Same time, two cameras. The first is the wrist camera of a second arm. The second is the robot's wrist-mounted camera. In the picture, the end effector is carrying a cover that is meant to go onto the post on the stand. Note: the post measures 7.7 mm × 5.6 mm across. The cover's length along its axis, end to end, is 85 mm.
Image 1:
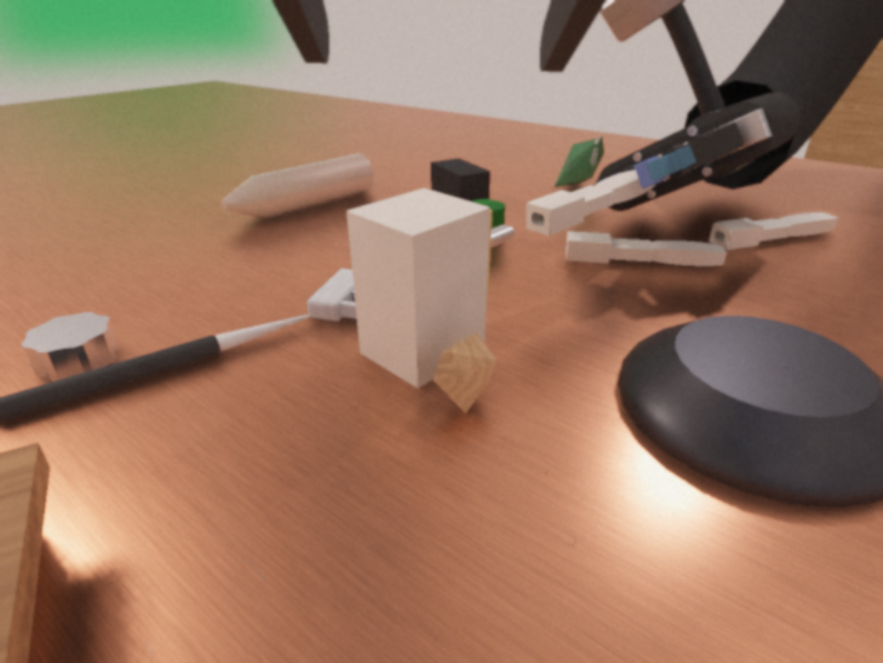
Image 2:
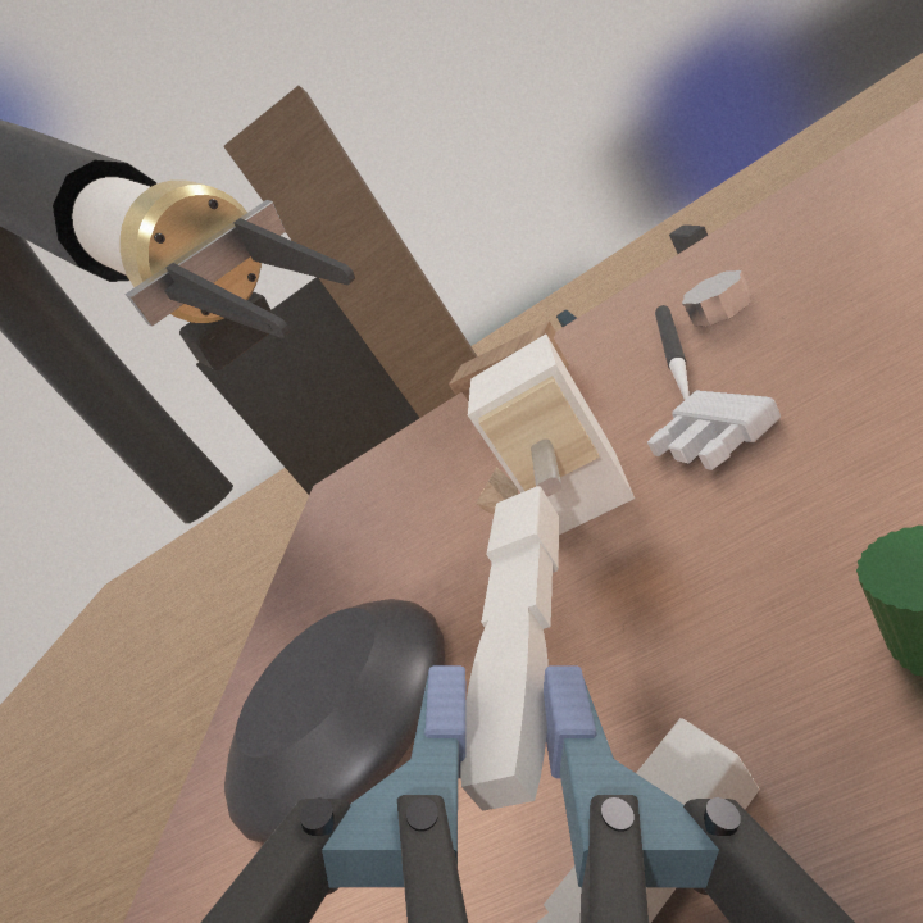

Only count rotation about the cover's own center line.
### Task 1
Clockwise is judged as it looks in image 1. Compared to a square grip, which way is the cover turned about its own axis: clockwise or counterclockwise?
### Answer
clockwise
